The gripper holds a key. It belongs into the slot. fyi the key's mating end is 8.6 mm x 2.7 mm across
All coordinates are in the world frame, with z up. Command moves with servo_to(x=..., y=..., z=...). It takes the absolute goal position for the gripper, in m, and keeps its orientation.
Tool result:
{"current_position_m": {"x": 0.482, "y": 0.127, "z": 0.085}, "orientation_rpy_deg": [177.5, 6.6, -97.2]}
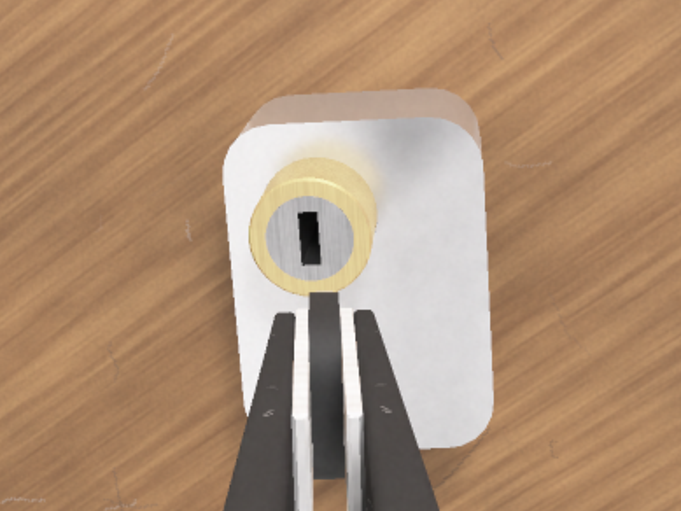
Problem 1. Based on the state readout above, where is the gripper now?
{"x": 0.482, "y": 0.127, "z": 0.085}

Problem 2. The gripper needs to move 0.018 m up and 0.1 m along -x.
servo_to(x=0.382, y=0.127, z=0.103)
